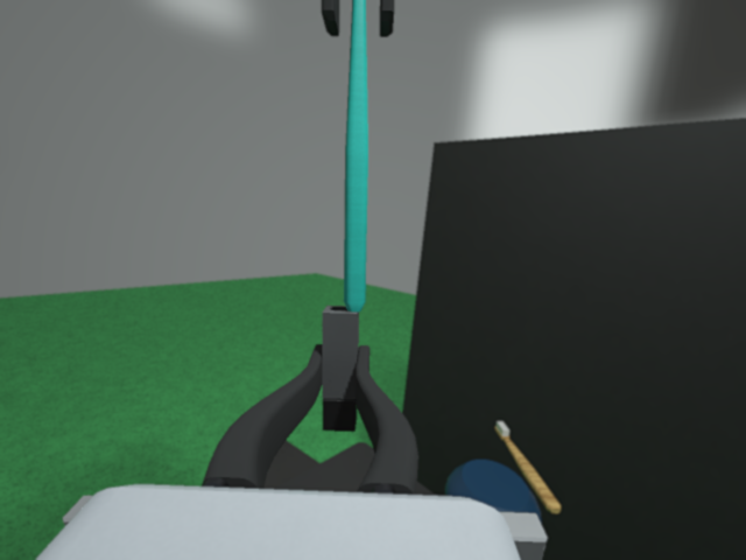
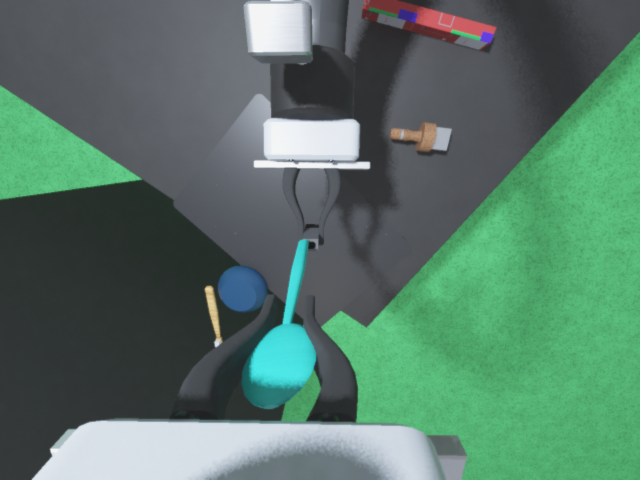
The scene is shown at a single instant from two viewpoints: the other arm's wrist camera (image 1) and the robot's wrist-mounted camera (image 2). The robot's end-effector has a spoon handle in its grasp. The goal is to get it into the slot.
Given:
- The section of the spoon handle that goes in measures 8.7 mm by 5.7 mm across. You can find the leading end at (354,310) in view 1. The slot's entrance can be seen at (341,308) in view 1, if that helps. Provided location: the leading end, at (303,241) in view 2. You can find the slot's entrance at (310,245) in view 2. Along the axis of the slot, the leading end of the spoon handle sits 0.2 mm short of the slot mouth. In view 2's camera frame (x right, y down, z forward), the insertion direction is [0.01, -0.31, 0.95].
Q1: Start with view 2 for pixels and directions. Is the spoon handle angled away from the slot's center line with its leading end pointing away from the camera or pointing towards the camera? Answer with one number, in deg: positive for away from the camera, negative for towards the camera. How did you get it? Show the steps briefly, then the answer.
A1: If it were straight, the spoon handle would be seen about 19° from end-on
It's seen about 19° from end-on
Its rear end leans 19 - 19 = 0°
Answer: 0
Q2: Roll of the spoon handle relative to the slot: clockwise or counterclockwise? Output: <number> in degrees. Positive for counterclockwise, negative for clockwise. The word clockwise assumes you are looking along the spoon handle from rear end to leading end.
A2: 12
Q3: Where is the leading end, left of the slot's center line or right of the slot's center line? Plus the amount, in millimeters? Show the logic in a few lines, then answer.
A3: Leading end at (303,241), slot at (310,245)
Gap along the axis ≈ 0.2 mm
Pushed straight in, it lands at (304,241)
Its miss has a component of 7.0 px left
Scale that way ≈ 1.17 px/mm
Offset = 7.0 / 1.17 = 6.0 mm
Answer: left, 6.0 mm
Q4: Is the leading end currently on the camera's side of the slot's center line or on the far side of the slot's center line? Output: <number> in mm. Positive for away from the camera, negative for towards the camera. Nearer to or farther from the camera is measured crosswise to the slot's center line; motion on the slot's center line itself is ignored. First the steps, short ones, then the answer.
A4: View 2: leading end at (303,241), slot at (310,245)
View 1: leading end at (354,310), slot at (341,308)
Let g be the gap along the axis, d the offset away from view 2's camera, and s the offset to the right in view 2
s ≈ -6.0 mm
In view 2 it looks -2.4 mm out along the axis: 0.33 g + 0.94 d + 0.04 s = -2.4
In view 1 it looks -0.8 mm out along the axis: 0.97 g + 0.23 d + 0.07 s = -0.8
Solving: g = 0.2 mm, d = -2.4 mm
Answer: -2.4
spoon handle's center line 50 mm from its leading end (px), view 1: (356,179)
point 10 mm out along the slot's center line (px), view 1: (341,284)
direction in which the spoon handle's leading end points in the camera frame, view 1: [-0.02, 0.99, 0.15]
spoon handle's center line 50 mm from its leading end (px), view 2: (299,264)
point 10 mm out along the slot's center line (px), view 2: (309,249)
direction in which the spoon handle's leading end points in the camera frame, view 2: [0.01, -0.31, 0.95]
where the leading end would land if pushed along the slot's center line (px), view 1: (354,311)
